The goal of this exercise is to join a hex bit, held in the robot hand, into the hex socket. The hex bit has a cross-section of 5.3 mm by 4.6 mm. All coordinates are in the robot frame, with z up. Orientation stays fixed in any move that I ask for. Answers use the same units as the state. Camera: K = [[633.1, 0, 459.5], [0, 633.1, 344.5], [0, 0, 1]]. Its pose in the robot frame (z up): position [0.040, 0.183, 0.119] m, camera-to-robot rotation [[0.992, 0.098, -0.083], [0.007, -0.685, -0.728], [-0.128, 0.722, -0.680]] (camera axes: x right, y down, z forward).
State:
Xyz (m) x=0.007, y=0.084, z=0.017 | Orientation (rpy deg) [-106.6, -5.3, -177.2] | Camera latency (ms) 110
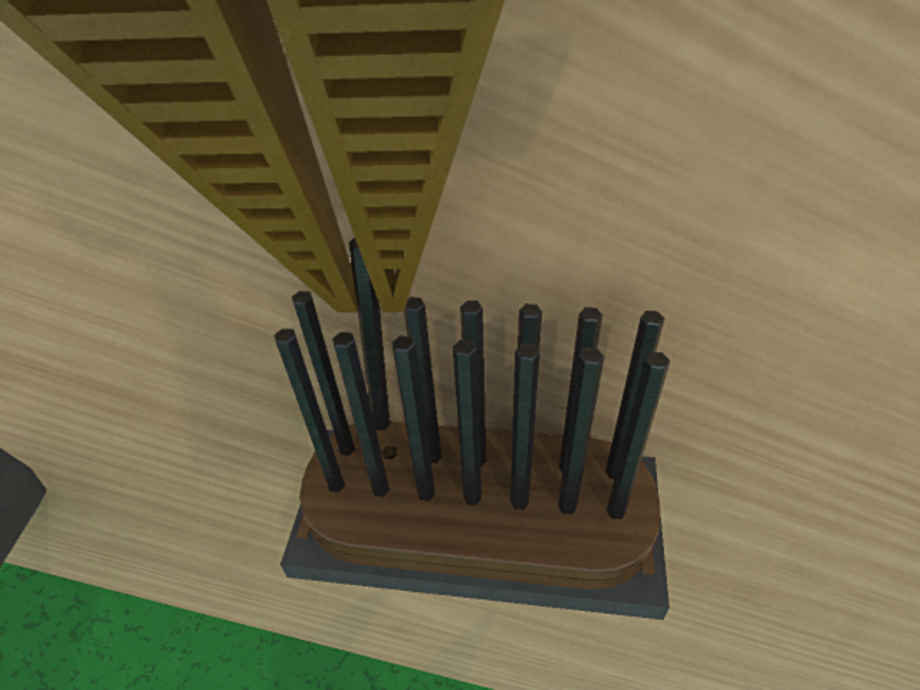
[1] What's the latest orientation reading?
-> [-106.6, -5.3, -177.2]

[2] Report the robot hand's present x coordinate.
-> 0.007 m
